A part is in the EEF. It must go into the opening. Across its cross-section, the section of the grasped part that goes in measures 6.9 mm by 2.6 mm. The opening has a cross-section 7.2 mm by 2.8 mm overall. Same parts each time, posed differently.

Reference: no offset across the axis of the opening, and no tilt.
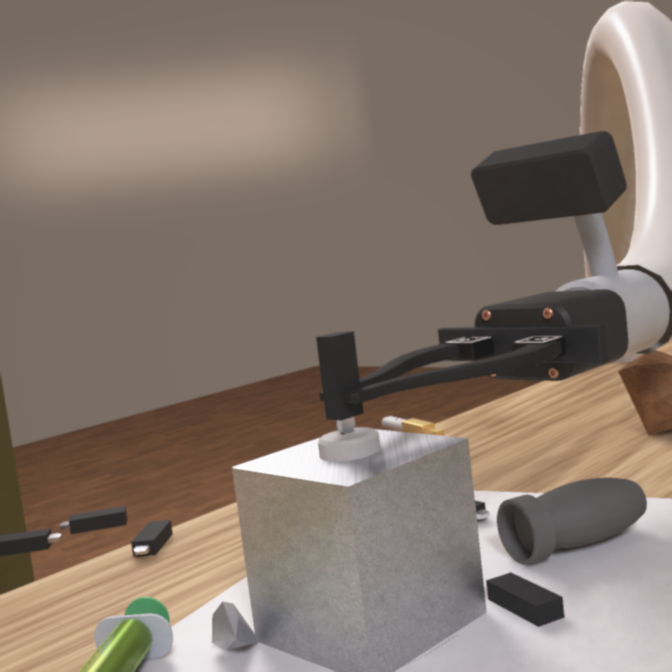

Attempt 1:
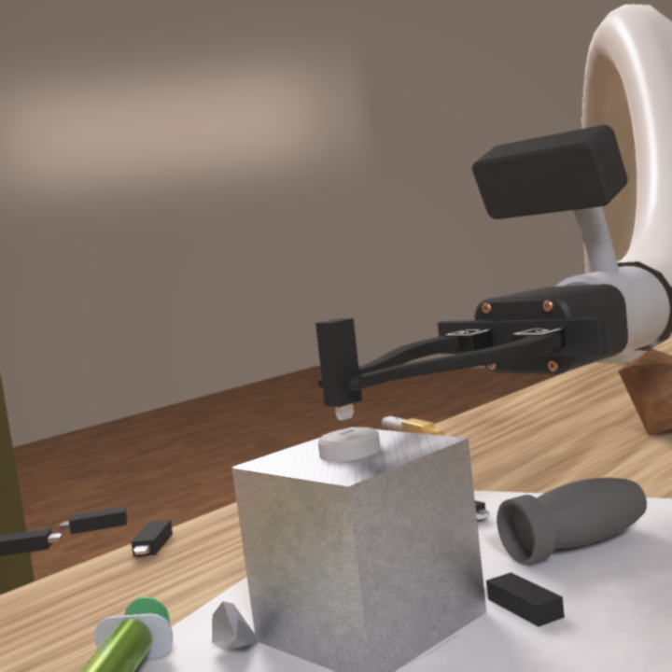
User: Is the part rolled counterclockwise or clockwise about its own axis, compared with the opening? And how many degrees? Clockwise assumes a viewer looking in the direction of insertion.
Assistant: 0 degrees

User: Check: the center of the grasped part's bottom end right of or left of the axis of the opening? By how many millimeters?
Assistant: 0 mm
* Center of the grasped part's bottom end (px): (345, 418)

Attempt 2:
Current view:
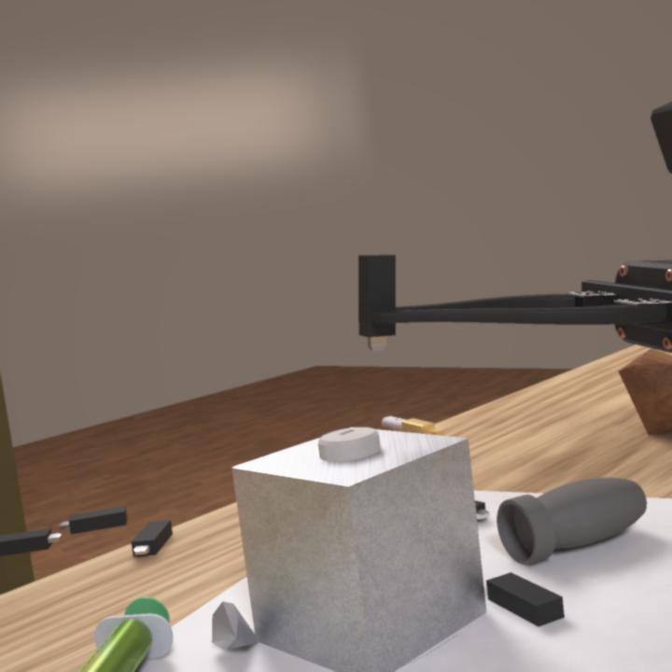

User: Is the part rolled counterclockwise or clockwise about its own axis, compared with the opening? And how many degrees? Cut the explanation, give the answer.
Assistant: 18 degrees clockwise

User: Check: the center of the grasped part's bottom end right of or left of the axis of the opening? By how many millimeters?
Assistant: 15 mm right
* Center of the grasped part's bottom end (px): (377, 350)

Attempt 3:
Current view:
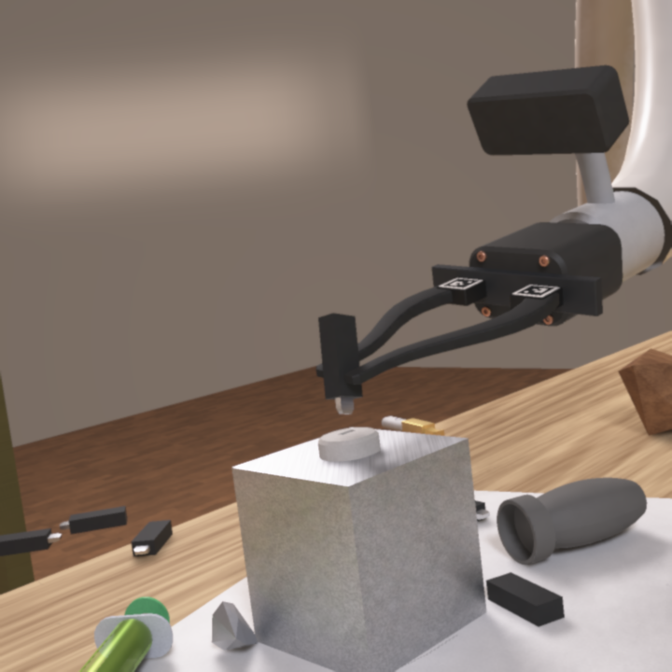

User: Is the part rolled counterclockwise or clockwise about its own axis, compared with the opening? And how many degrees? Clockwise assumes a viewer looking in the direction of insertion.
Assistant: 3 degrees counterclockwise

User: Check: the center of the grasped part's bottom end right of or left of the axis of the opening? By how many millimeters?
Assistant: 0 mm
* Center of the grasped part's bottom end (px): (345, 413)

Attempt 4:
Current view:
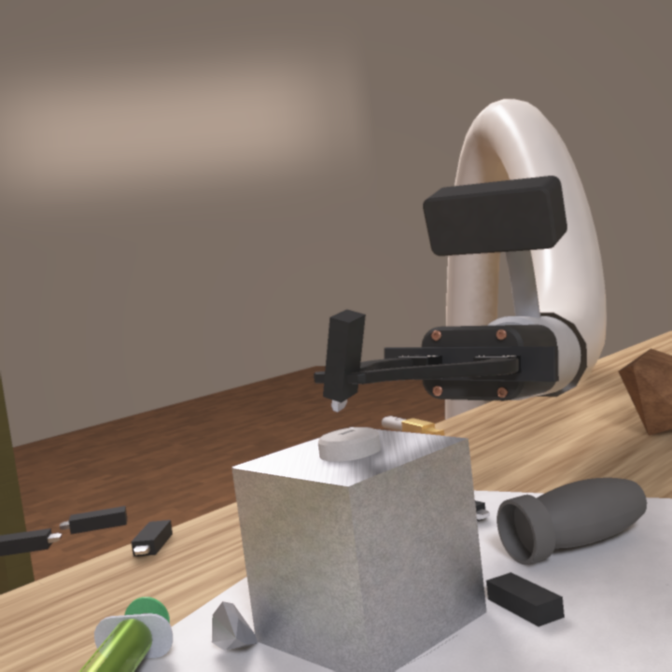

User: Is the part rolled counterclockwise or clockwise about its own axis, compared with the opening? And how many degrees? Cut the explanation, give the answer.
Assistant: 14 degrees counterclockwise

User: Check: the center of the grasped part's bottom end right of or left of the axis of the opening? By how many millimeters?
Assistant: 2 mm left
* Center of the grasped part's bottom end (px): (338, 409)

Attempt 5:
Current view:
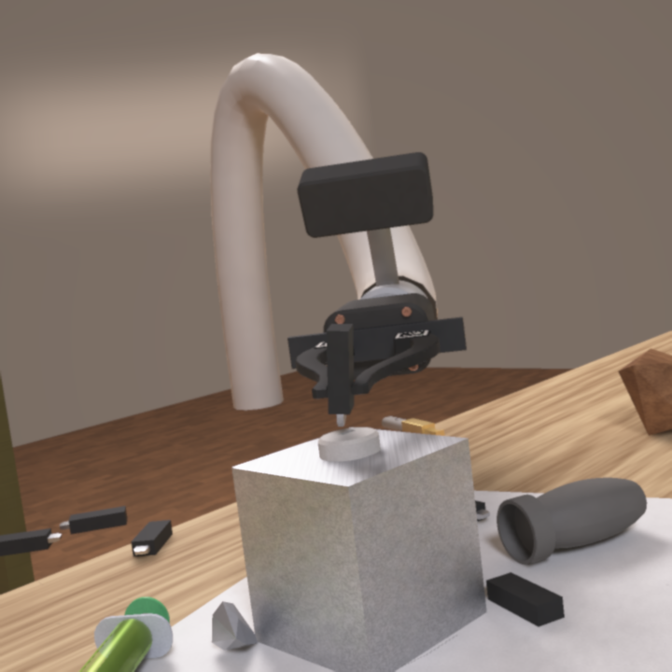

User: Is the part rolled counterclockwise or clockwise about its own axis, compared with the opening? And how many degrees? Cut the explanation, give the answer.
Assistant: 36 degrees counterclockwise

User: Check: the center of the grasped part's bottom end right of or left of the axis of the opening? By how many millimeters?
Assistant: 2 mm left
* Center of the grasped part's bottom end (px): (341, 424)

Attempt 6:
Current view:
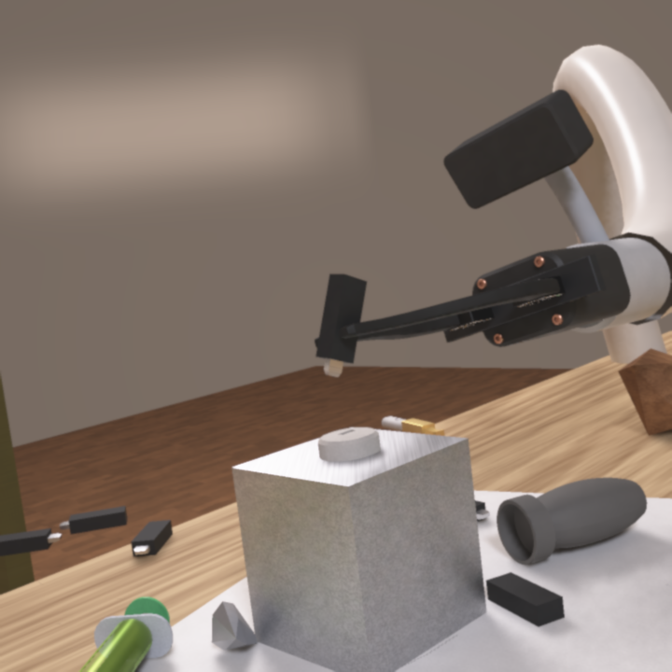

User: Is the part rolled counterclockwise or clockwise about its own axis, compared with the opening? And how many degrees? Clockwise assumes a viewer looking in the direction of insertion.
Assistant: 0 degrees

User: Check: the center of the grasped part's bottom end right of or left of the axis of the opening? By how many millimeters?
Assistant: 3 mm left
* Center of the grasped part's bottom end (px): (331, 376)

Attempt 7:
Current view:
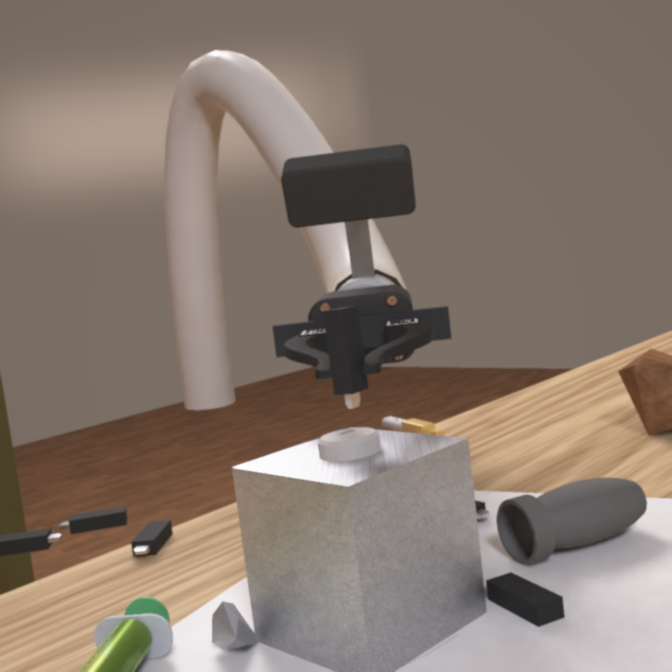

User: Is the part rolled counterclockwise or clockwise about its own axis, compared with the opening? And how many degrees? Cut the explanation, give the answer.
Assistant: 16 degrees counterclockwise

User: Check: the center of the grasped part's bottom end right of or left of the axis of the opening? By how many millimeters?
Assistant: 4 mm right
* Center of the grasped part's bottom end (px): (353, 407)
